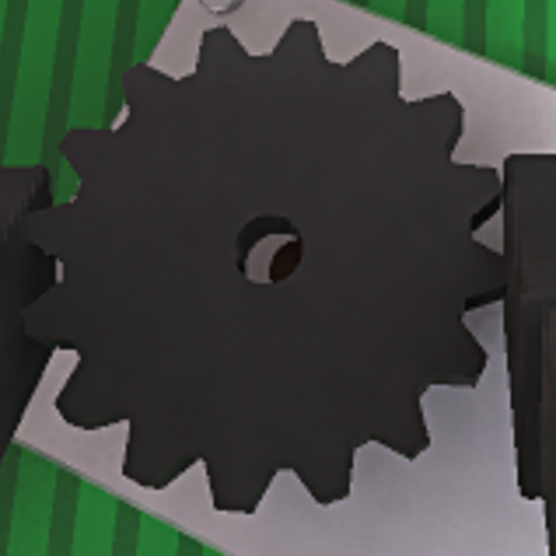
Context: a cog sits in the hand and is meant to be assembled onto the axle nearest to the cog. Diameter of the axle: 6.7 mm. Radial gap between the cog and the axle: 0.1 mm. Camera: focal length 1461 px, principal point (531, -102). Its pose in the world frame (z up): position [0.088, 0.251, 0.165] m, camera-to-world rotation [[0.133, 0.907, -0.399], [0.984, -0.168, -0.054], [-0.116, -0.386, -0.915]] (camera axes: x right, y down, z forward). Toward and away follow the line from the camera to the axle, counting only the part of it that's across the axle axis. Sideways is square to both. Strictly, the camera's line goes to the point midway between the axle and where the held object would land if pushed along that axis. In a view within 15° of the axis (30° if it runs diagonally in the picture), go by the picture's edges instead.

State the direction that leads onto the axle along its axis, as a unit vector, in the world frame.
[0.00, 0.00, -1.00]

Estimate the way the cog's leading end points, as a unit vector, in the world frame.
[-0.01, -0.17, -0.99]

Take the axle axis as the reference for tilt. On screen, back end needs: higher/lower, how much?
Lower, 6°

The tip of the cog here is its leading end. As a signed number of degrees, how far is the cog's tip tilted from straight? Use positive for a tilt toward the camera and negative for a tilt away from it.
-8°

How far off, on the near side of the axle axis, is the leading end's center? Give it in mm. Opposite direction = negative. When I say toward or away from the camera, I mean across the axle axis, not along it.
-0.3
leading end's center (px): (278, 265)
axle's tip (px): (298, 269)
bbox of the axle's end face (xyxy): [269, 238, 328, 300]
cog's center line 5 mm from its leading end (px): (273, 257)
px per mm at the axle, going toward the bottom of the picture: 9.4
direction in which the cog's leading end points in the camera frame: [-0.05, 0.40, 0.91]
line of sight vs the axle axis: 18°
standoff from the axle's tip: 5.7 mm
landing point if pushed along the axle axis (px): (292, 273)
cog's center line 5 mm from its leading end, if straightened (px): (265, 258)
